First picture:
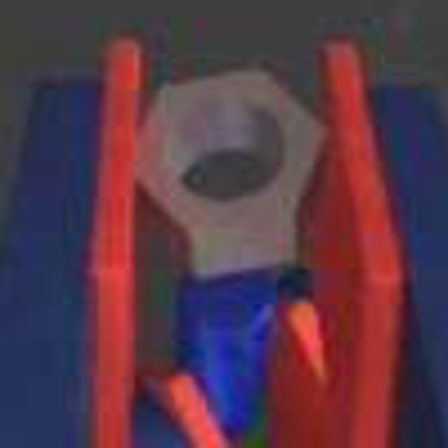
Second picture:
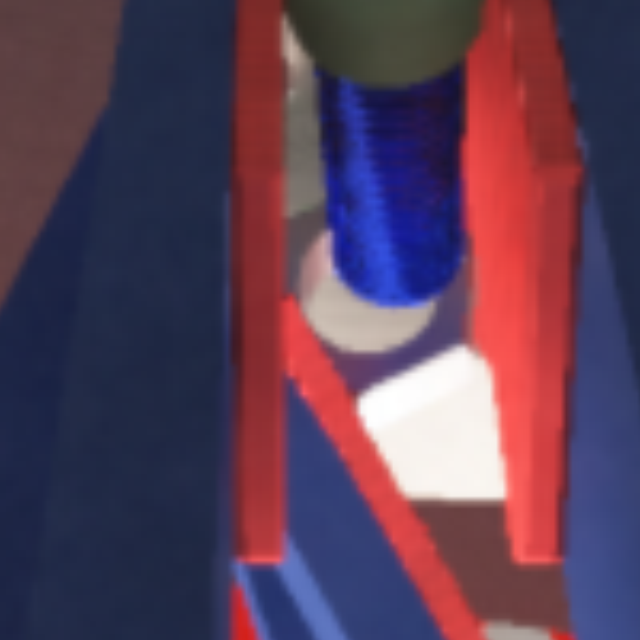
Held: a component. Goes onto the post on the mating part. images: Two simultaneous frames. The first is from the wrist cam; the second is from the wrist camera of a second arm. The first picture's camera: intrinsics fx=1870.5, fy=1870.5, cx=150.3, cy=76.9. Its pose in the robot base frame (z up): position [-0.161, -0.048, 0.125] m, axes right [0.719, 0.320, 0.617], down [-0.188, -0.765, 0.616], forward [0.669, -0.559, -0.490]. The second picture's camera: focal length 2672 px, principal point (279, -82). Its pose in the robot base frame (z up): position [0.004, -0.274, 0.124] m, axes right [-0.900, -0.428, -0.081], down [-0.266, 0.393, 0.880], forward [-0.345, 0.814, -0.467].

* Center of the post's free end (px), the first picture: (226, 288)
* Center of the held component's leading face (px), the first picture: (231, 198)
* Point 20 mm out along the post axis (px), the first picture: (238, 174)
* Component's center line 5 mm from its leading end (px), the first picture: (227, 162)
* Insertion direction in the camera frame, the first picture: [0.00, 0.49, 0.87]
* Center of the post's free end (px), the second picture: (397, 251)
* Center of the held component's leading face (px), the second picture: (368, 284)
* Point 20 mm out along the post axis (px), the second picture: (404, 399)
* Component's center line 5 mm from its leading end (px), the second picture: (373, 310)
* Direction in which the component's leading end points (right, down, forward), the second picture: [-0.09, -0.46, -0.88]
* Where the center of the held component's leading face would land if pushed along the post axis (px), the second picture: (364, 211)
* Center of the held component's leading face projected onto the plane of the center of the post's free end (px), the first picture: (227, 249)
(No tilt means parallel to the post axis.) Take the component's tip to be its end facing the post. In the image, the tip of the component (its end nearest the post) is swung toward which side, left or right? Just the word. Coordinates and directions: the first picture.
right
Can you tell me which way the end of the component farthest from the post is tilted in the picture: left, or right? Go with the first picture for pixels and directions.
Left
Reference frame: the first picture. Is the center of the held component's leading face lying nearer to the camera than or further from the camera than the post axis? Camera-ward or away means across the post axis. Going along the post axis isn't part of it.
Further
